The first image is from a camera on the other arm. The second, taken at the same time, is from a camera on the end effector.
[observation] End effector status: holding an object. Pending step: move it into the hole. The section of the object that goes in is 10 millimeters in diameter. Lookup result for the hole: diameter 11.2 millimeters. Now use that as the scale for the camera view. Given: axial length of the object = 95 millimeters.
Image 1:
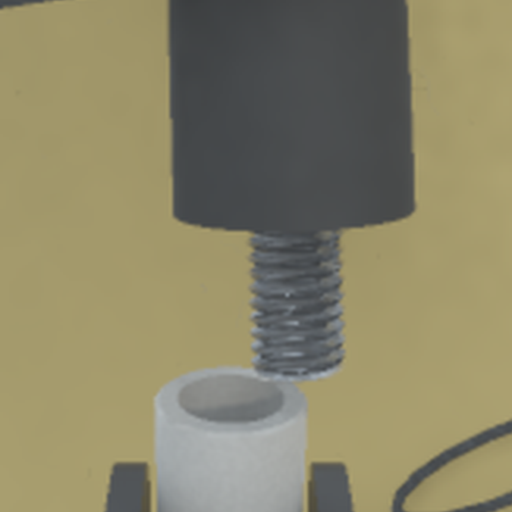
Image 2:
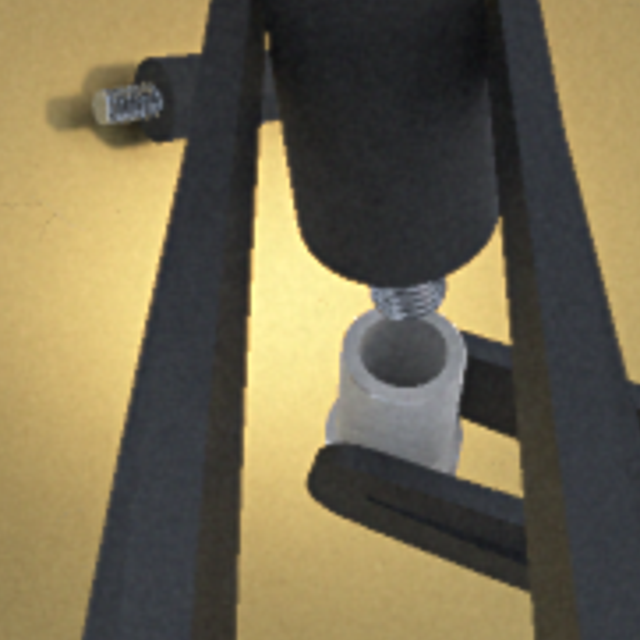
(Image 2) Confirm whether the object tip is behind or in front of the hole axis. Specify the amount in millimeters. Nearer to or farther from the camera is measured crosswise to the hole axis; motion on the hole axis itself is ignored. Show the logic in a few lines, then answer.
Image 2: tip at [408, 292], hole at [403, 350]
Image 1: tip at [298, 368], hole at [231, 398]
Let g be the gap along the axis, d the offset away from image 2's camera, and s the offset to the right in image 2
s ≈ -0.3 mm
In image 2 it looks 7.4 mm out along the axis: 0.58 g + 0.82 d = 7.4
In image 1 it looks 3.2 mm out along the axis: 0.89 g + 0.1 d - 0.44 s = 3.2
Solving: g = 2.6 mm, d = 7.2 mm
So: 7.2 mm behind
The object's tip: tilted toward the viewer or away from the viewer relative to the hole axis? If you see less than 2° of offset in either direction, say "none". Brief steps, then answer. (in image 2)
If it were straight, the object would be seen about 38° from end-on
It's seen about 37° from end-on
Its back end leans 38 - 37 = 1° toward the viewer, so its tip points away from the viewer
So: none
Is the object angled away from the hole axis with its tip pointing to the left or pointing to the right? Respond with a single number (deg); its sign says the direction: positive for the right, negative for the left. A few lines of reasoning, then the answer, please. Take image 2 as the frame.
Tip at [408, 292]
30 mm back along its center line: [388, 129]
If it were straight, that would be at [427, 127]
The difference has a component of 38.6 px to the left
At about 9.02 px/mm, that's 38.6 / 9.02 = 4.3 mm
Its back end leans asin(4.3 / 30) = 8° that way, so its tip points to the right
So: 8
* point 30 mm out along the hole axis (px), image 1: [234, 115]
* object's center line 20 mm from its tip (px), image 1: [293, 178]
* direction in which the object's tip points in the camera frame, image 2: [0.07, 0.75, 0.66]
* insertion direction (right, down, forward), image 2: [-0.07, 0.76, 0.65]
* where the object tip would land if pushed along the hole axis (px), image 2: [407, 305]
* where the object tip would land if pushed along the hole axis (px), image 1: [297, 391]
